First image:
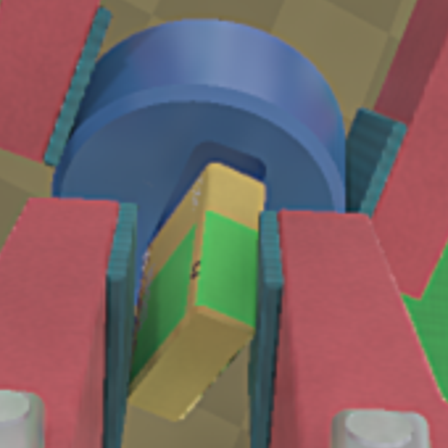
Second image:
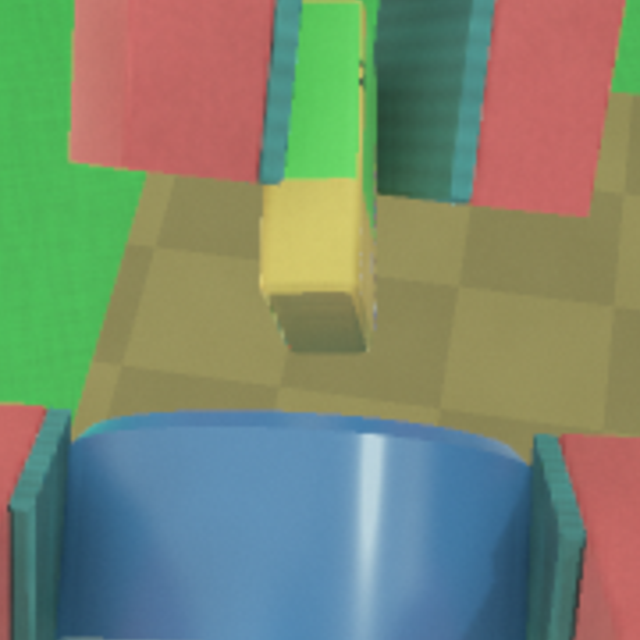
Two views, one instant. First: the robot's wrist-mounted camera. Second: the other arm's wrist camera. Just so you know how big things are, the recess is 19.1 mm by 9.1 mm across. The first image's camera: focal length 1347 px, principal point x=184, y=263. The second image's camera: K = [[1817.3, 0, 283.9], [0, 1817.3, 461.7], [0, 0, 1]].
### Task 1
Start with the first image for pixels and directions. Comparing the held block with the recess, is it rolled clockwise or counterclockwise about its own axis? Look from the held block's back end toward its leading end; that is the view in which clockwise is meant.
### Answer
Clockwise
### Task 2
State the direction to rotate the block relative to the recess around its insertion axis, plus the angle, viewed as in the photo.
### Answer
counterclockwise, 7°
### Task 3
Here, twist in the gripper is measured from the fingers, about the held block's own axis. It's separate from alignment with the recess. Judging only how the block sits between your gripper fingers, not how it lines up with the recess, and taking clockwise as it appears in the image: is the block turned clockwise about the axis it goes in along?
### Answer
Yes
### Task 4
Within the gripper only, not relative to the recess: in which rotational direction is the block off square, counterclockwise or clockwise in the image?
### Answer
Clockwise
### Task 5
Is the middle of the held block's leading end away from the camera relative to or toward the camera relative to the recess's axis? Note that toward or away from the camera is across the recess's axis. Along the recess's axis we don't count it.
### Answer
Toward
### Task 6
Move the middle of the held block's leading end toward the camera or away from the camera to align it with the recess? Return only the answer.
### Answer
Away
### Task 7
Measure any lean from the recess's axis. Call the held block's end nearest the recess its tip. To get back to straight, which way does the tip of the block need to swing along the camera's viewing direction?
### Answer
Away from the camera
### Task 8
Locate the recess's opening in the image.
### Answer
x=205, y=210
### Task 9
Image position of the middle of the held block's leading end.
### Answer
x=203, y=219
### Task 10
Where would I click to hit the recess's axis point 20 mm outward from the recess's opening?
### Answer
x=191, y=322
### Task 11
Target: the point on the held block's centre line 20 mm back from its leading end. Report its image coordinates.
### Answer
x=188, y=352
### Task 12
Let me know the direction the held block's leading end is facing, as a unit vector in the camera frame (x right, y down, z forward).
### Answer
[0.09, -0.69, 0.71]
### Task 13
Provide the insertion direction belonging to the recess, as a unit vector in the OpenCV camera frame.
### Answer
[0.08, -0.63, 0.77]
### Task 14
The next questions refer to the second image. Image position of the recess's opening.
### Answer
x=293, y=442
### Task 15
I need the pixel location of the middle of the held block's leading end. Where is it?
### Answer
x=319, y=324
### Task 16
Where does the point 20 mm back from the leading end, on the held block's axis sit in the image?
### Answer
x=325, y=73
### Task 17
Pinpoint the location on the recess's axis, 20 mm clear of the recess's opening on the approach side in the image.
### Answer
x=307, y=188
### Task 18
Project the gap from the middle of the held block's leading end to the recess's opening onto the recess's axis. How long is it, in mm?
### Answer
8.3 mm
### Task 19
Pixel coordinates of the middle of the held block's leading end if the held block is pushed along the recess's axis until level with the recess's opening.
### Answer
x=313, y=434
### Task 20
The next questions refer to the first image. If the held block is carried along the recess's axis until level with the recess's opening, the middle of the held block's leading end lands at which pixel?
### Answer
x=208, y=176
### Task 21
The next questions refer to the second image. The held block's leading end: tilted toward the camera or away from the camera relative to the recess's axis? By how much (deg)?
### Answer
Toward, 4 degrees
